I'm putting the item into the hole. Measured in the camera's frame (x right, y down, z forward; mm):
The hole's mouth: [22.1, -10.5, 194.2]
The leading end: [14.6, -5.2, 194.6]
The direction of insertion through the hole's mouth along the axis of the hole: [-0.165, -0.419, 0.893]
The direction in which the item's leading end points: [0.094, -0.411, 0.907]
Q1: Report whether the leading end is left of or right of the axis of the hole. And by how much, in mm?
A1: 8 mm left
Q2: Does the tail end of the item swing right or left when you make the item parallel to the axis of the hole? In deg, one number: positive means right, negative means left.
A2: +14.9
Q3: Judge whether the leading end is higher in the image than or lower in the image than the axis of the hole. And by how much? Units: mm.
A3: 5 mm lower
